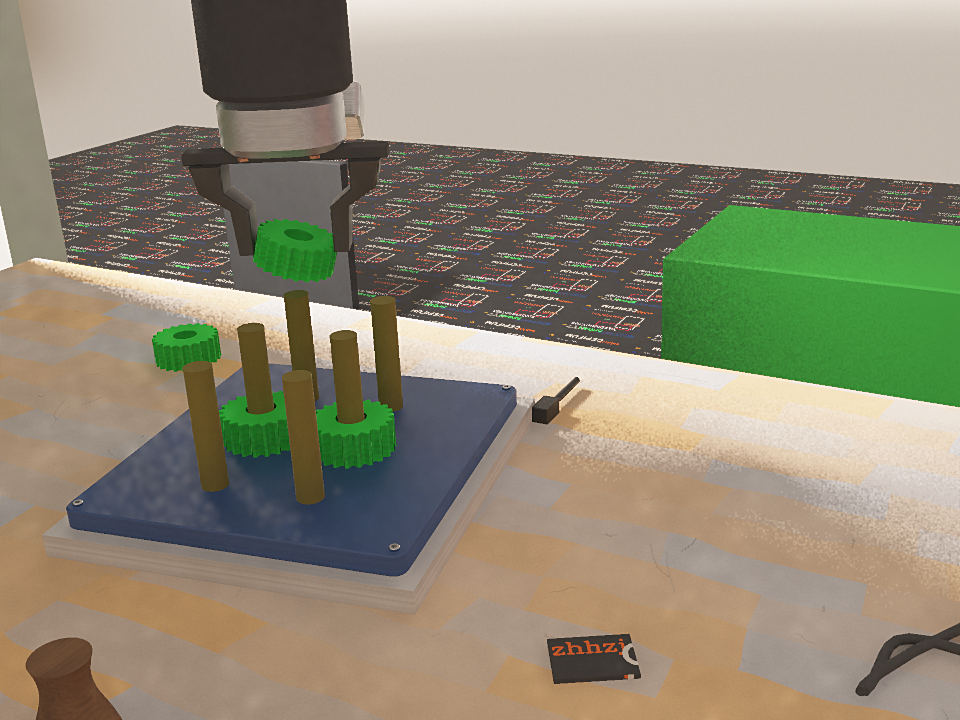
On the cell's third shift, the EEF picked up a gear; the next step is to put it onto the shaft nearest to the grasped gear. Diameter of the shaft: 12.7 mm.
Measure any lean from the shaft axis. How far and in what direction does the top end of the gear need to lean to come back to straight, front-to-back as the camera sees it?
6° away from the camera
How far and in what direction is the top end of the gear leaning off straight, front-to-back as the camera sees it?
6° toward the camera
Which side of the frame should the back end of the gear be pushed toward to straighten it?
Left
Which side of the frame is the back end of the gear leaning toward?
Right
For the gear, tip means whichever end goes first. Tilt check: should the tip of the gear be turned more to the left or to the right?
right
